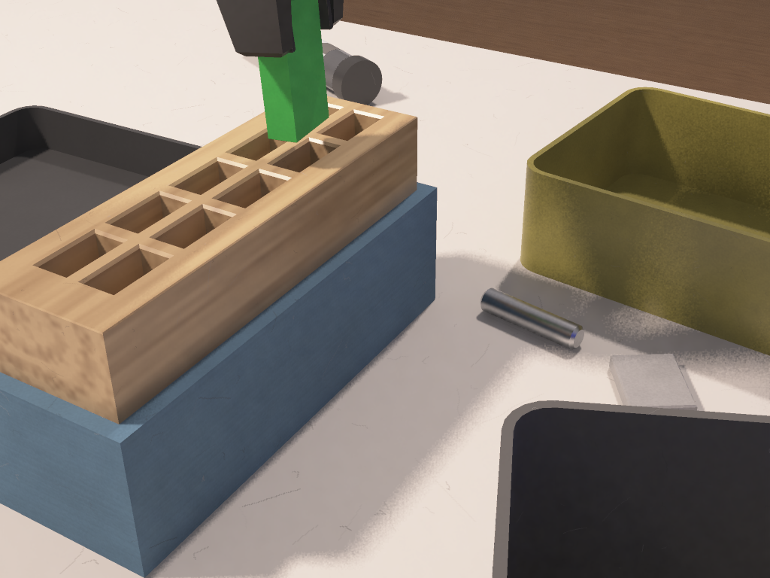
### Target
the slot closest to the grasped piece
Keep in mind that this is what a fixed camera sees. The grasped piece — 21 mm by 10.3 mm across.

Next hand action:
Swing the grasped piece's top 3° right, pivoting on its tip. Twist it 6° clockwise, as seen from its top. Move the grasped piece 1 mm right. Then slide it straight in.
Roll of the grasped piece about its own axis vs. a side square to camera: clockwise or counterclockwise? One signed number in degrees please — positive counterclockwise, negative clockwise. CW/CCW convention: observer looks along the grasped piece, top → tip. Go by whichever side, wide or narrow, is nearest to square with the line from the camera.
-32
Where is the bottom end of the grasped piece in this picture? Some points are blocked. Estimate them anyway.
[299, 128]
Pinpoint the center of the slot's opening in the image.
[304, 154]
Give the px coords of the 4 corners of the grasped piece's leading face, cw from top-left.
[268, 139], [301, 114], [329, 117], [296, 143]
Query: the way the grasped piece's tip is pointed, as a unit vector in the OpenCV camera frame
[0.06, 0.85, 0.52]
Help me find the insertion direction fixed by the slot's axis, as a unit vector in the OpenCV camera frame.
[0.01, 0.85, 0.53]
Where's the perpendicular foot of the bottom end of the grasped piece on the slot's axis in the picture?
[302, 128]
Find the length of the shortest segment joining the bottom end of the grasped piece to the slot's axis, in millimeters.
1 mm
